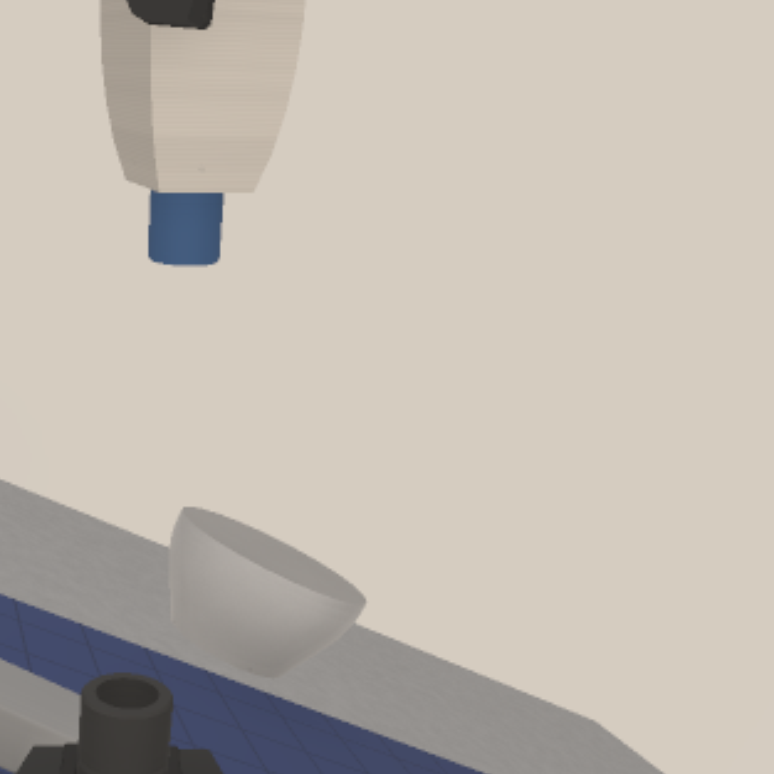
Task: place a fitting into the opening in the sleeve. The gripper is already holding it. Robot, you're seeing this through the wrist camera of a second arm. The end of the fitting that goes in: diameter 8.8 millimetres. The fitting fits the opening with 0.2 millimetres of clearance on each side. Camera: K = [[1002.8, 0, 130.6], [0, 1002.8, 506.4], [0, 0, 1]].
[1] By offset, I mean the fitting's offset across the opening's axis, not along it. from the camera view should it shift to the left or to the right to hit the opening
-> to the left
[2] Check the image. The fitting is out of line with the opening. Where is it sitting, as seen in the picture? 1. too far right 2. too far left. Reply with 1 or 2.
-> 1
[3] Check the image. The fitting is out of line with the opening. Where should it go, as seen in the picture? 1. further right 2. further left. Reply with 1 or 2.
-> 2
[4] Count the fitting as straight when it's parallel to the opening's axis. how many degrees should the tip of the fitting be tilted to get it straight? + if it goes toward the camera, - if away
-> +6°
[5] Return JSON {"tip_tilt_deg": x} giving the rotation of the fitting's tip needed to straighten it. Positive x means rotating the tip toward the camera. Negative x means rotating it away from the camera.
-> {"tip_tilt_deg": 6}
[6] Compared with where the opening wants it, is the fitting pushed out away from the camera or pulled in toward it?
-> Pulled in
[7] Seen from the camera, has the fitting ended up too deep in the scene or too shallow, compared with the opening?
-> Too shallow
